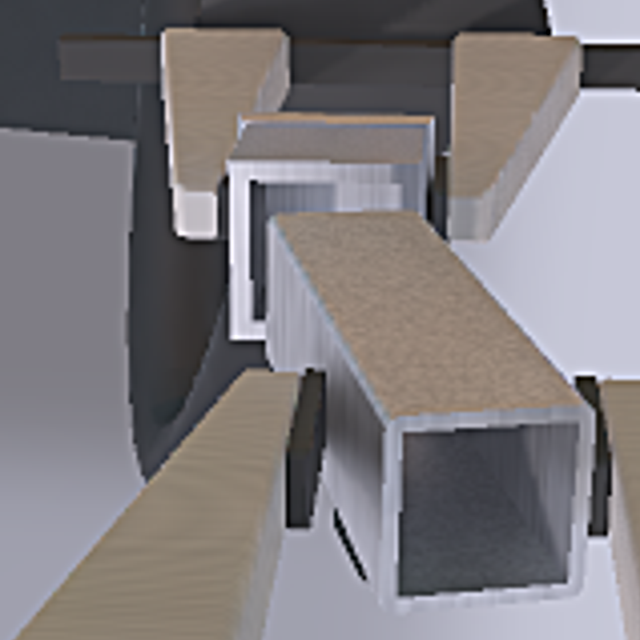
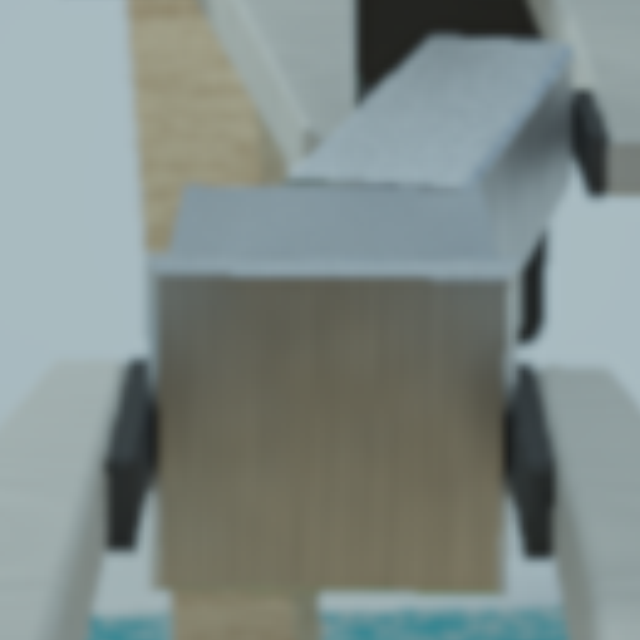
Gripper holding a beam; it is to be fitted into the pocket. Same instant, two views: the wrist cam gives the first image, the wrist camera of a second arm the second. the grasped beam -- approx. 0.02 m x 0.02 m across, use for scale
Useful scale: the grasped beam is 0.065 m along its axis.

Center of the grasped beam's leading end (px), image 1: (344, 285)
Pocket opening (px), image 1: (324, 254)
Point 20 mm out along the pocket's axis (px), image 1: (312, 302)
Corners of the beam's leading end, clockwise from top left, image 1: (267, 213), (422, 209), (416, 354), (266, 362)
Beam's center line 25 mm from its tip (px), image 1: (388, 355)
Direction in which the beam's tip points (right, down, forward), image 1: [-0.24, -0.30, 0.93]
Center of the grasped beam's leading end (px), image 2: (374, 273)
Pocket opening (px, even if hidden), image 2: (331, 325)
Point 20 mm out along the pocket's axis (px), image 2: (332, 251)
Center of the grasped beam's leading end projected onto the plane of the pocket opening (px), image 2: (378, 362)
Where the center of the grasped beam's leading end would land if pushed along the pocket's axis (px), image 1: (355, 230)

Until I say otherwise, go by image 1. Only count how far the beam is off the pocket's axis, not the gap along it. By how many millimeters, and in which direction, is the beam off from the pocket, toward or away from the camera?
4.5 mm toward the camera

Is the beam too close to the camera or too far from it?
Too close

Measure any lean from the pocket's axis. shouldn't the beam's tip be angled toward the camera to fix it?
yes

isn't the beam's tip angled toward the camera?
no

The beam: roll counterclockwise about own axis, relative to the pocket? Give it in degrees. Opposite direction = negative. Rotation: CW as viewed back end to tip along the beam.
-2

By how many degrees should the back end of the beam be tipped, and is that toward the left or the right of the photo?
15°, toward the left.

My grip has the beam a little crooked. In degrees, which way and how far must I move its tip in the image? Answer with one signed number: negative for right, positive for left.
-15°

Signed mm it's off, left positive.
-3.5 mm

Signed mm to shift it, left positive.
3.5 mm
